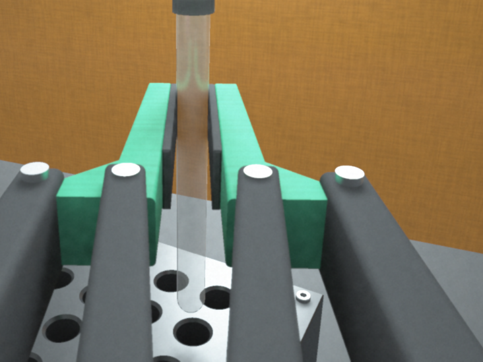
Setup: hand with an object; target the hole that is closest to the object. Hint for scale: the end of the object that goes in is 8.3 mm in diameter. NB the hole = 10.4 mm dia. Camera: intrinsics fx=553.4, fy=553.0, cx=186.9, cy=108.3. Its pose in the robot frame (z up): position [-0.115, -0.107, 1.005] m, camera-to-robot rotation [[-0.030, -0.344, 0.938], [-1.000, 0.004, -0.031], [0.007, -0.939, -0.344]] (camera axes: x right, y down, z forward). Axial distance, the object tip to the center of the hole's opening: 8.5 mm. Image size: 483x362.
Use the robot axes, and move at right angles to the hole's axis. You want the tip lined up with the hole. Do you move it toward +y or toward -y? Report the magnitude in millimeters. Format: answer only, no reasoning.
-y, 0.8 mm
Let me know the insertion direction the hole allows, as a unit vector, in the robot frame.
[0.00, 0.00, -1.00]
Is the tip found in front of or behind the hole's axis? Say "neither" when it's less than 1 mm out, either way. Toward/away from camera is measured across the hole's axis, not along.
neither
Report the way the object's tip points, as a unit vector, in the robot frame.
[0.00, 0.00, -1.00]
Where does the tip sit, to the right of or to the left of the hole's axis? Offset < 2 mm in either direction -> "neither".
neither
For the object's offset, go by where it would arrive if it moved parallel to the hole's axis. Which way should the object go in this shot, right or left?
It should go right.
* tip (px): [190, 309]
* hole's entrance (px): [192, 331]
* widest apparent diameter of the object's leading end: 13 px
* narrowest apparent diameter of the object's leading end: 9 px
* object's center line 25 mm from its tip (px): [191, 237]
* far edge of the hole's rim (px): [193, 319]
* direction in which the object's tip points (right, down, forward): [0.00, 0.94, 0.34]
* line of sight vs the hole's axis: 48 deg
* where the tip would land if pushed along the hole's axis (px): [190, 332]
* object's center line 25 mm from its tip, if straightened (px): [191, 237]
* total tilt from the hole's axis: 0 deg
